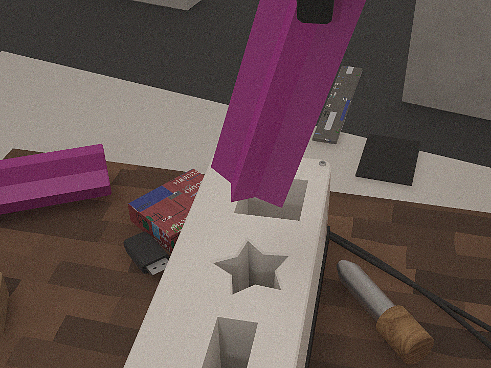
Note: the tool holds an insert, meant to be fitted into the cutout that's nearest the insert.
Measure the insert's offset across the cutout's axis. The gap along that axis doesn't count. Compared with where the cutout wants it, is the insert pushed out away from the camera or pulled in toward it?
Pushed out
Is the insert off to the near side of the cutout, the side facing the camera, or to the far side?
far
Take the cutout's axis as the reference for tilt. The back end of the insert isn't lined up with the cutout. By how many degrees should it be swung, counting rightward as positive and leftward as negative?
-16°
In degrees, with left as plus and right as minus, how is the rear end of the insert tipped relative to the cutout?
-16°
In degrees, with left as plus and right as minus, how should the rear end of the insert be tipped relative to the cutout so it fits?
+16°
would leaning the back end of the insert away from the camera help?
yes
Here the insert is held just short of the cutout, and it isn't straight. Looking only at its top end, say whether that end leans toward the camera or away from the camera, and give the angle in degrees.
Toward the camera, 3°
